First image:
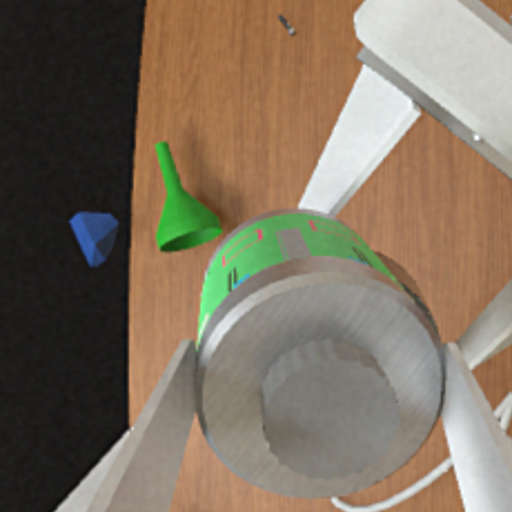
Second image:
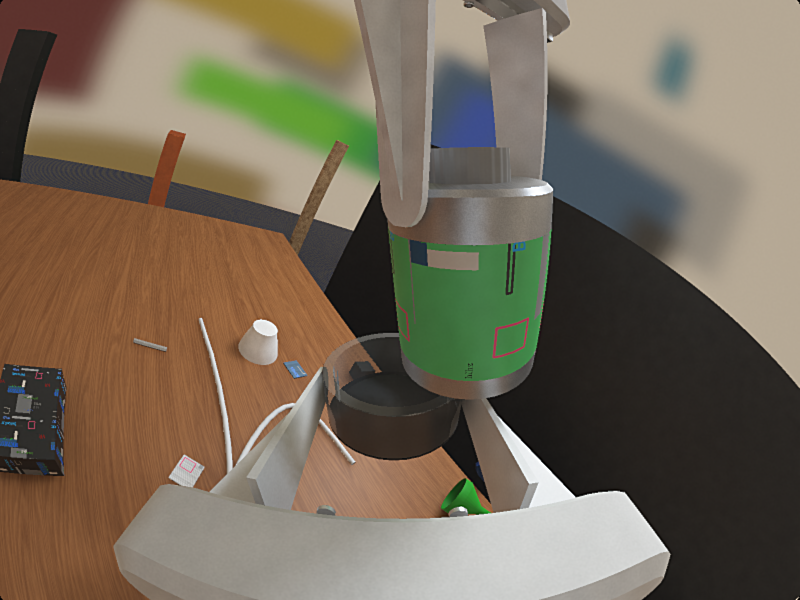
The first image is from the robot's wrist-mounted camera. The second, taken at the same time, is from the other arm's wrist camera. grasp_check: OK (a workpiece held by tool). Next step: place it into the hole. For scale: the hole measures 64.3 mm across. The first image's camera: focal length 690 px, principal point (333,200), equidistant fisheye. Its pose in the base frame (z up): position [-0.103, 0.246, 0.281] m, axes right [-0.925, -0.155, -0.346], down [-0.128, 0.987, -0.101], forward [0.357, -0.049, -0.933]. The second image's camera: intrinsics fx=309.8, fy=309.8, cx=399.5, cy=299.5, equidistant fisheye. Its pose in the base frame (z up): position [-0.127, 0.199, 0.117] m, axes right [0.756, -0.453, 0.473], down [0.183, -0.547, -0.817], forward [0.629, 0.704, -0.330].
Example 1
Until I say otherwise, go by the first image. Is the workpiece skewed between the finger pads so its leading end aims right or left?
Left
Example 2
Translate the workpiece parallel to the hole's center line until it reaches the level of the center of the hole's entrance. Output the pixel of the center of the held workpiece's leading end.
(294,280)
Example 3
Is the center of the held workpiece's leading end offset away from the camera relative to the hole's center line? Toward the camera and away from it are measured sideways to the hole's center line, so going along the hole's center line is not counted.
No
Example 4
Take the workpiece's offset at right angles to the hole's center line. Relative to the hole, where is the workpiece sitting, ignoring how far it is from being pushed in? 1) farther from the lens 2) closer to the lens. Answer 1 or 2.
2
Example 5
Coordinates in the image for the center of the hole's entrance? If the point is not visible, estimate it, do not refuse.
(343,361)
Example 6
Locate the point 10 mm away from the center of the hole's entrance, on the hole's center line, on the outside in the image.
(344,372)
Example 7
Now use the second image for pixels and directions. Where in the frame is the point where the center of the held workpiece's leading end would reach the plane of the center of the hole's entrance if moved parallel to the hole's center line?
(463,383)
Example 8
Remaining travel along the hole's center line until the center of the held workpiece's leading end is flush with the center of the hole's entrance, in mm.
16.9 mm
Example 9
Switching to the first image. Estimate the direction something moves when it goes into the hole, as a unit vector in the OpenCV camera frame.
[-0.02, -0.19, 0.98]
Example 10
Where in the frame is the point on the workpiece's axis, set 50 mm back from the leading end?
(310,351)
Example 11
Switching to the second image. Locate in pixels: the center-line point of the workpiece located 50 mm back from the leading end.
(470,252)
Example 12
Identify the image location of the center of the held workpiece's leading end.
(467,355)
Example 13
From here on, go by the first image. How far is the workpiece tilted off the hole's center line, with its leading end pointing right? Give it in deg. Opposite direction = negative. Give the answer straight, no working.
-8
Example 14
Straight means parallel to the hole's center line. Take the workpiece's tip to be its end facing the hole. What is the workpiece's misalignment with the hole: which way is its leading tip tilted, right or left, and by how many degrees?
Left, 8 degrees
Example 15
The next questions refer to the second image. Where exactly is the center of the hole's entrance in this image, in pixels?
(394,366)
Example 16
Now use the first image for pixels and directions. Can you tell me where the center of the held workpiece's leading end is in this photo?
(292,294)
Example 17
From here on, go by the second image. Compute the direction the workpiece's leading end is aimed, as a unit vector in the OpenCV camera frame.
[0.09, 0.89, 0.46]
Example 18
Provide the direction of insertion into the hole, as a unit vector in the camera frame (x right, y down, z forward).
[-0.02, 0.93, 0.38]
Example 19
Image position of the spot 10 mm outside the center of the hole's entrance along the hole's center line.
(394,350)
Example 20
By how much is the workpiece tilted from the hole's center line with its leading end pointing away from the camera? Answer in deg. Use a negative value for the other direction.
+6
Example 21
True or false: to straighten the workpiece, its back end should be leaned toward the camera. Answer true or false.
false
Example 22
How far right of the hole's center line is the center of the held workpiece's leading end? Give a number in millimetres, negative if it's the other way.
+35.9
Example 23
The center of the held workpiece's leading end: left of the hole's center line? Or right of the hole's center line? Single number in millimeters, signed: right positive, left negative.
+35.9
